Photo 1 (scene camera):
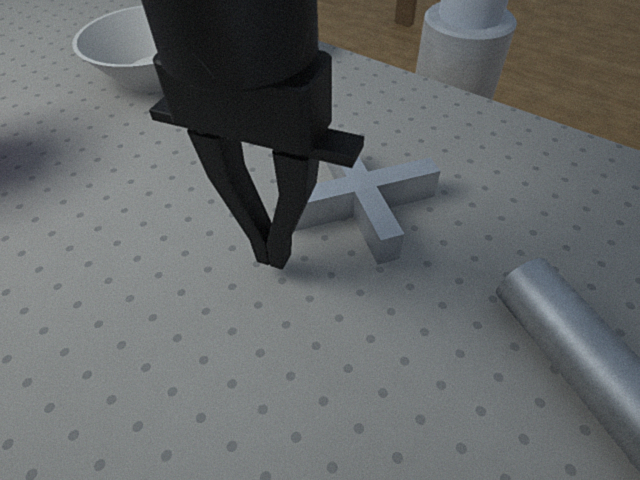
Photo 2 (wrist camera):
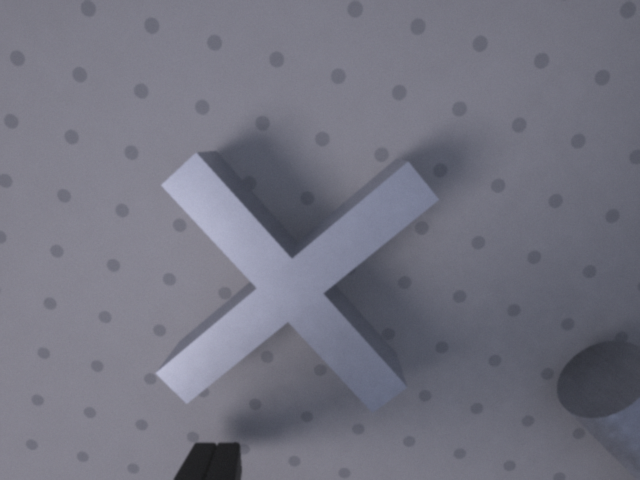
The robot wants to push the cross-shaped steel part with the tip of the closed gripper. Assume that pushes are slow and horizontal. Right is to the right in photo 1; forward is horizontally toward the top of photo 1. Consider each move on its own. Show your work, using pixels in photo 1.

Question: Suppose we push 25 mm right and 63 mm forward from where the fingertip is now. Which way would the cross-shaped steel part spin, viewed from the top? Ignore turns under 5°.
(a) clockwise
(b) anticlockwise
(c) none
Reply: Center of mass: (360, 194)
Path: (274, 257) to (317, 182)
Looking along the push, its line passes 30 mm left of the center of mass.
Pushing on the left turns it clockwise.
Answer: a

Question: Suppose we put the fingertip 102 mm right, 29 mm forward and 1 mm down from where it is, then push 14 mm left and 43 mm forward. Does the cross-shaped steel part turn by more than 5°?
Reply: Center of mass: (360, 194)
Path: (442, 219) to (410, 173)
Looking along the push, its line passes 40 mm right of the center of mass.
Pushing on the right turns it counterclockwise.
Answer: Yes.

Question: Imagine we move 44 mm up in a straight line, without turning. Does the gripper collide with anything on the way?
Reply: Path of the gripper's tip: (274, 257) to (265, 202)
Height above the table: 12 mm to 57 mm
Nothing is in the way.
Answer: No
